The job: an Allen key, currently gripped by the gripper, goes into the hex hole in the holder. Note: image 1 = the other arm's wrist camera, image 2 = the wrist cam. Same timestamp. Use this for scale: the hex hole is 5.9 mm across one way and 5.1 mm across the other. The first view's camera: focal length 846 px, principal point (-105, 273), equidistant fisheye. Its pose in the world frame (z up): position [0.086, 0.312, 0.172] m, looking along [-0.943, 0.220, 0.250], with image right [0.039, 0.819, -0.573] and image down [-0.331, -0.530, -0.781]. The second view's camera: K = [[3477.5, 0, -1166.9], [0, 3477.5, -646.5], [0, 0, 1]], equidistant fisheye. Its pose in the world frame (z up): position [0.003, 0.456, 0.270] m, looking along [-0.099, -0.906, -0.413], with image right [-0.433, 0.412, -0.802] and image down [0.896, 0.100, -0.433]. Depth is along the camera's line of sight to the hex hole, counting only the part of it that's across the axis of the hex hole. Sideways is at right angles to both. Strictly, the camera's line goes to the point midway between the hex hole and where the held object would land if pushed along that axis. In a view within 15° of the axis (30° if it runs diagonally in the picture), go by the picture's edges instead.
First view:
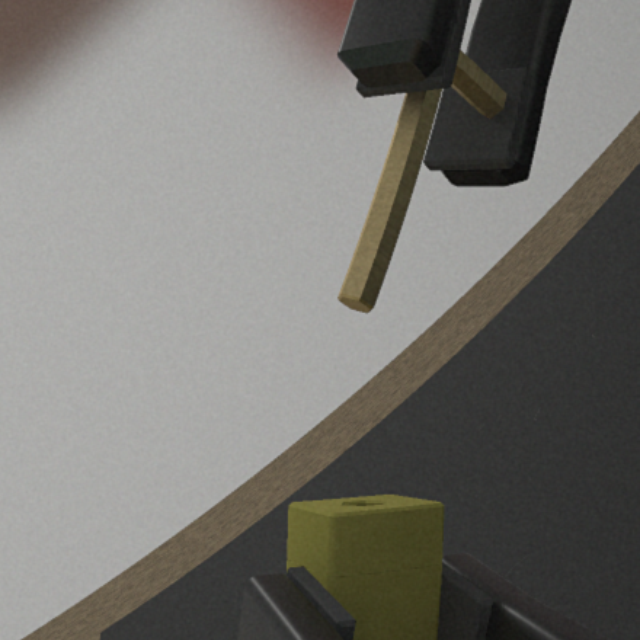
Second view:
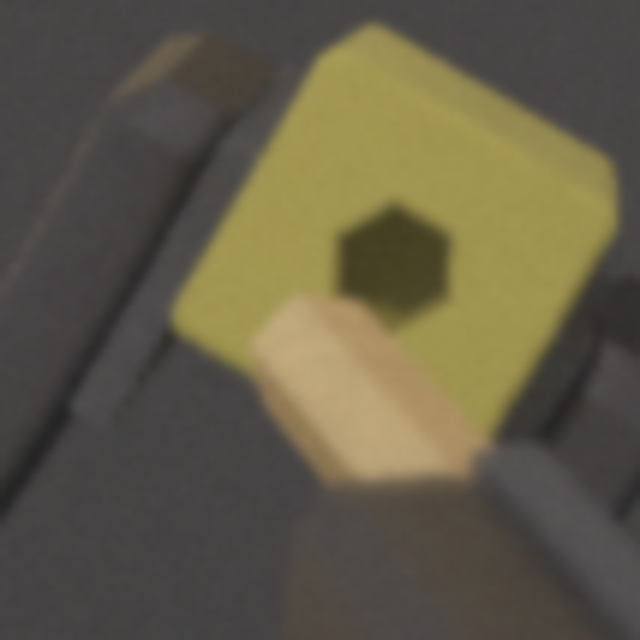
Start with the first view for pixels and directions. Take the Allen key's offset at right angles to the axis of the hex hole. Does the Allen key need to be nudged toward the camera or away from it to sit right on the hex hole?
Away from it
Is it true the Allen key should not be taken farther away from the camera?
No
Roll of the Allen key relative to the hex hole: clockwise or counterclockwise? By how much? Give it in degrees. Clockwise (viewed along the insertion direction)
counterclockwise, 16.4 degrees
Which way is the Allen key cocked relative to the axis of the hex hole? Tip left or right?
left
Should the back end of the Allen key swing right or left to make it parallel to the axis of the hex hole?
left
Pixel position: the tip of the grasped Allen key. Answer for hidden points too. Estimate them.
(354, 305)
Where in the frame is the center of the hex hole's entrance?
(364, 503)
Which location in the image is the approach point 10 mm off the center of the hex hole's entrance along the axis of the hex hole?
(364, 420)
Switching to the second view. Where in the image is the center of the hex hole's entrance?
(393, 271)
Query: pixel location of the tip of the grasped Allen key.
(309, 349)
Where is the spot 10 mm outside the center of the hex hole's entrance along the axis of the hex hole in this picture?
(378, 298)
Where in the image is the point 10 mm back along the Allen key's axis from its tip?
(392, 448)
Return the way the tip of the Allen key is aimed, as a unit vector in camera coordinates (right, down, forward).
[0.10, -0.08, 0.99]
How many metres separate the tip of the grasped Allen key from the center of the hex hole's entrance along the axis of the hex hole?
0.0239 m
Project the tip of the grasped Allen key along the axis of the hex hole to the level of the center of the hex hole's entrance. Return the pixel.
(353, 278)
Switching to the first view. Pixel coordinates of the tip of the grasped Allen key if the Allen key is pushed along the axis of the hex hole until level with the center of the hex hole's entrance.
(358, 504)
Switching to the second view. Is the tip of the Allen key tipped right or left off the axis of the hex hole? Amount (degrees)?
left, 22.4 degrees
